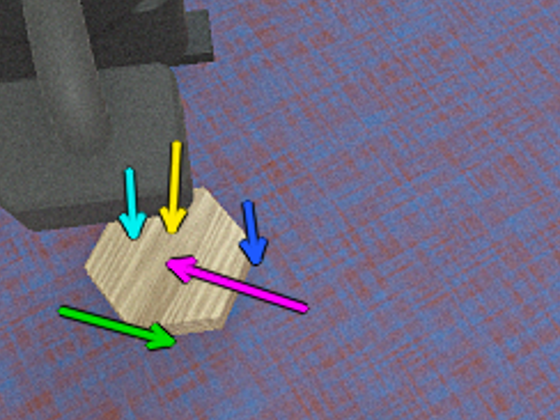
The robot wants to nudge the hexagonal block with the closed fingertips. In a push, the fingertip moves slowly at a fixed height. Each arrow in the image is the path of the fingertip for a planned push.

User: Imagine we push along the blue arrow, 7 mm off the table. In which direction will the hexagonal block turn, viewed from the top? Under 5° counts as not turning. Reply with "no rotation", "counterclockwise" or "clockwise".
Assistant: clockwise
